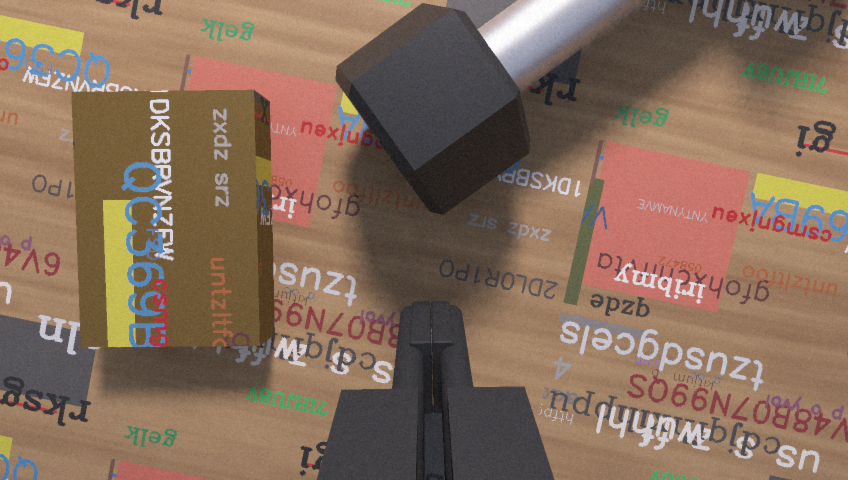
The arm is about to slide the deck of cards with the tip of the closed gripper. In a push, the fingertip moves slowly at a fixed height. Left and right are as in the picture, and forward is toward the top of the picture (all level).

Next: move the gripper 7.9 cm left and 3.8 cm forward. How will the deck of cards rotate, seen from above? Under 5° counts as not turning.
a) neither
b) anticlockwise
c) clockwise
a

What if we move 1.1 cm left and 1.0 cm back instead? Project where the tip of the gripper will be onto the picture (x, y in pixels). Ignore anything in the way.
(400, 360)

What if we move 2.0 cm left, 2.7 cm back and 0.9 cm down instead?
(378, 400)
